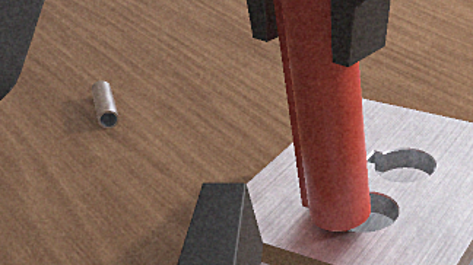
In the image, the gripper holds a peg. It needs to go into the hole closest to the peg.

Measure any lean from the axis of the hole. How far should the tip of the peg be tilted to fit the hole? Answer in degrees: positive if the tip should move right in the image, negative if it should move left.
-2°

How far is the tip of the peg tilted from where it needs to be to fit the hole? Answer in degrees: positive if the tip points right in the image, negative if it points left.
+2°

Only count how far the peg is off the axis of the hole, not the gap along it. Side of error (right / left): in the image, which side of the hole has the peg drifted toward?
Left

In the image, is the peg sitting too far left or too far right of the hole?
Left

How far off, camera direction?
2 mm too close to the camera.

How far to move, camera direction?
2 mm away from the camera.

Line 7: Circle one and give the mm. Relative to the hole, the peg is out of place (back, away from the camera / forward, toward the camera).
Forward, toward the camera, 2 mm
